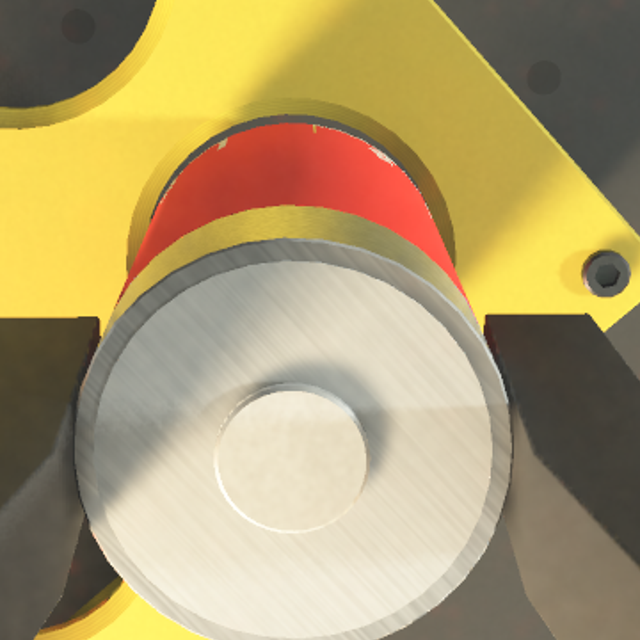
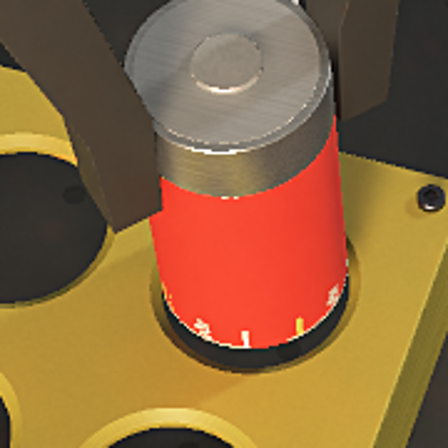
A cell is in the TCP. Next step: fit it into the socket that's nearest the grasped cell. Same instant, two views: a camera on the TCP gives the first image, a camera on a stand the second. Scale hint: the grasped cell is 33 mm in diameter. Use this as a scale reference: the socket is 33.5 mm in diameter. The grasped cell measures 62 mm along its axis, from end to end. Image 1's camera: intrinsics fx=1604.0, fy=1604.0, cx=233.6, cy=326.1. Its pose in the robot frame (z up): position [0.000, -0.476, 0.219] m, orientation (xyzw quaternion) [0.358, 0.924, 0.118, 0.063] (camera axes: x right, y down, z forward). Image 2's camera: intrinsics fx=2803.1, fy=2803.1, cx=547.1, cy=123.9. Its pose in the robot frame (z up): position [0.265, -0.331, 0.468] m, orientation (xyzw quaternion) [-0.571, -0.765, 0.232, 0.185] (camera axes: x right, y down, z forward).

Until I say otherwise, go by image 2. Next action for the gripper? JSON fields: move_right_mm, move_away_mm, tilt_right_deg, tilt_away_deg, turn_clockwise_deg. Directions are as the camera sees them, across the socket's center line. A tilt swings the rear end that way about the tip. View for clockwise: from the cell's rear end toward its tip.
{"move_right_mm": -0.1, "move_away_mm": -0.2, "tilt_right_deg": 0, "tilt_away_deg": 0, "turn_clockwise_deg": 0}
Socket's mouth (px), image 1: (290, 263)
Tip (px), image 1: (291, 270)
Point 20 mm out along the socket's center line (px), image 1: (290, 307)
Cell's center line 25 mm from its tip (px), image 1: (291, 329)
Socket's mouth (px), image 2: (255, 282)
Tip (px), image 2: (254, 268)
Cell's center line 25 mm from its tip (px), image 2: (243, 190)
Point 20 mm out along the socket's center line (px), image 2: (247, 221)
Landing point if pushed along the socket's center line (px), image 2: (255, 281)
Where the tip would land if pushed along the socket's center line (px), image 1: (291, 261)
